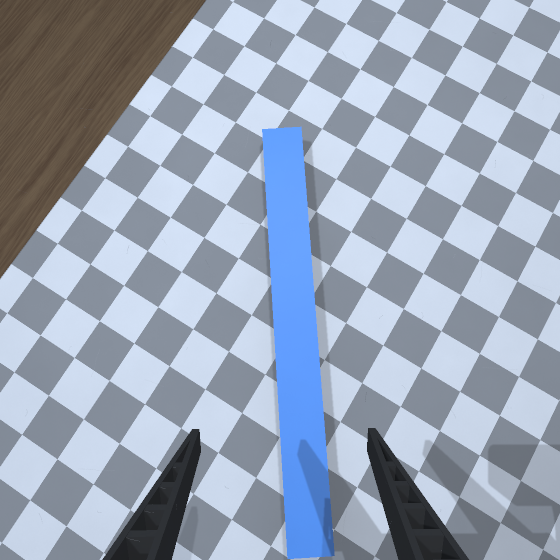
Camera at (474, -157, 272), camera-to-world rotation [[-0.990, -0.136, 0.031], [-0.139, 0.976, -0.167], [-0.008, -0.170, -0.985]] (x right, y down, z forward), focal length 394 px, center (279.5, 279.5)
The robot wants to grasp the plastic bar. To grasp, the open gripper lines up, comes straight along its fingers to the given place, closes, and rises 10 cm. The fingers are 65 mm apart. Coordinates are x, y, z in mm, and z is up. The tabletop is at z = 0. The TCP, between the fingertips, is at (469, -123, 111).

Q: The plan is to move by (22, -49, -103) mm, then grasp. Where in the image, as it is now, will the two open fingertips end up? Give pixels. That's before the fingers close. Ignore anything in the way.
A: (212, 324) and (309, 323)

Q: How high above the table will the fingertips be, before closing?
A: 7 mm

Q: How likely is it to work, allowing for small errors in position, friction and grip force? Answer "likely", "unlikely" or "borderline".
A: unlikely
